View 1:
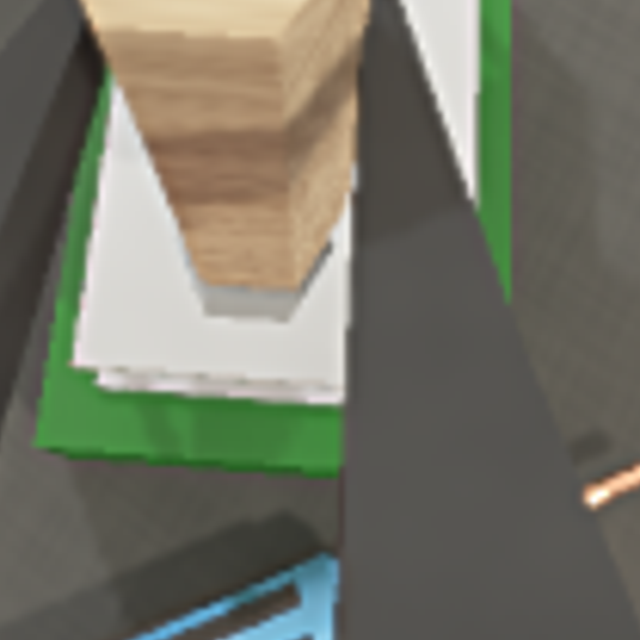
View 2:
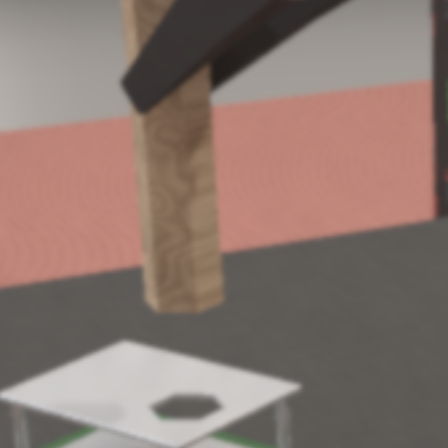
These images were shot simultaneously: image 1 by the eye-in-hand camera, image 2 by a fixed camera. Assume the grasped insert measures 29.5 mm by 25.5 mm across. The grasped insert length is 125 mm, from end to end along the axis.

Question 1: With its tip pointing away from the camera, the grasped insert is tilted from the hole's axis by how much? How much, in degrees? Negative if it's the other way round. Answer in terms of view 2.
0.0
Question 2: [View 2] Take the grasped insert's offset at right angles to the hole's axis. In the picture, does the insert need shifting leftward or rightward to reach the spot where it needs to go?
It needs shifting leftward.
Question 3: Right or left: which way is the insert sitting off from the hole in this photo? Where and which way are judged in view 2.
right
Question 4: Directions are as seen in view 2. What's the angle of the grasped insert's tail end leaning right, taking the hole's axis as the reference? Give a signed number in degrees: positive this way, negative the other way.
0.0
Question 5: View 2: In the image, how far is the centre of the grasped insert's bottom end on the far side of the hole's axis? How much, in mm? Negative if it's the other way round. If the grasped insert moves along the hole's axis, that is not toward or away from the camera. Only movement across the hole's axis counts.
1
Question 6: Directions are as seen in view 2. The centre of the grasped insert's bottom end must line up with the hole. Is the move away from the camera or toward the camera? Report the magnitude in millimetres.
Toward, 1 mm
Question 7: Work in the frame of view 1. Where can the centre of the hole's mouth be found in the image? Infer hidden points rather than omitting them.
(254, 241)
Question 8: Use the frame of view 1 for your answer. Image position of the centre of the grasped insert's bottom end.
(256, 199)
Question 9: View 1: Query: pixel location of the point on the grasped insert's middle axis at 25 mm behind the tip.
(250, 162)
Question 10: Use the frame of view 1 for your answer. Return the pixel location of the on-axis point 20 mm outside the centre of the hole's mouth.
(249, 219)
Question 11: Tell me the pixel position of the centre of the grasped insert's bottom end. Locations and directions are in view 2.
(184, 301)
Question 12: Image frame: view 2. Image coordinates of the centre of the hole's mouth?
(186, 406)
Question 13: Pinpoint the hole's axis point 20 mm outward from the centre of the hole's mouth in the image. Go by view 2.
(183, 358)
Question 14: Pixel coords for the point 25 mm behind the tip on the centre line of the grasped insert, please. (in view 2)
(180, 237)
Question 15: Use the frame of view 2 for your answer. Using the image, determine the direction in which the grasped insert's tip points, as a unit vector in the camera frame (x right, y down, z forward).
[0.02, 0.92, 0.40]
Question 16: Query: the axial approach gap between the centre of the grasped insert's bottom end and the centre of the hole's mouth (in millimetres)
42 mm
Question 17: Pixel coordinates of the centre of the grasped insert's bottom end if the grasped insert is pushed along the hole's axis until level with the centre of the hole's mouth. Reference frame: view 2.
(192, 405)
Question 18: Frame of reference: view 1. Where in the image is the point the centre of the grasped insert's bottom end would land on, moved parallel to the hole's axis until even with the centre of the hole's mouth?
(264, 248)
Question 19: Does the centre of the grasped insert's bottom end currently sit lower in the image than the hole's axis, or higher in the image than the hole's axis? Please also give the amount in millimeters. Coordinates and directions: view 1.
Lower, 1 mm
